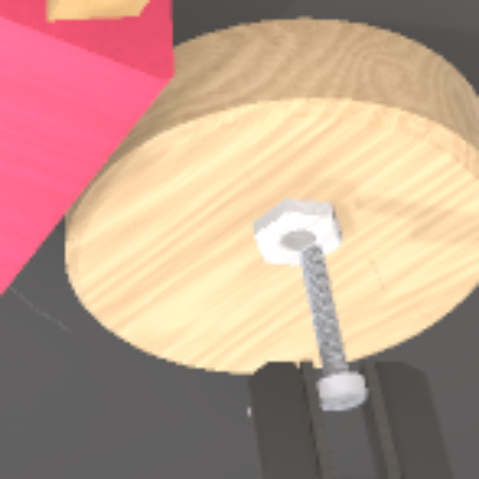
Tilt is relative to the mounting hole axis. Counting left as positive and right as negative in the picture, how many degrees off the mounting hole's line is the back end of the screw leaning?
-4°

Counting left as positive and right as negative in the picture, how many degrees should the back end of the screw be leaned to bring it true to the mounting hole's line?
4°

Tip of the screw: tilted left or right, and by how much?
Left by 4°

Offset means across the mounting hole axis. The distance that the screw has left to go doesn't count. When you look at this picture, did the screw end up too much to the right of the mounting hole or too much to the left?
right

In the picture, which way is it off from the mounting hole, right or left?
right

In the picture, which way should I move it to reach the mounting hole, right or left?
left

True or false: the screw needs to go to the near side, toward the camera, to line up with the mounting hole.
False

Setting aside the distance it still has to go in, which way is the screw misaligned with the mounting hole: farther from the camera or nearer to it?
Nearer

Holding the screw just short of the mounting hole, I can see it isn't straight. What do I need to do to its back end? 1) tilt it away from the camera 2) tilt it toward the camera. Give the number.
2

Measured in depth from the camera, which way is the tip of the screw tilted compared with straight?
Toward the camera
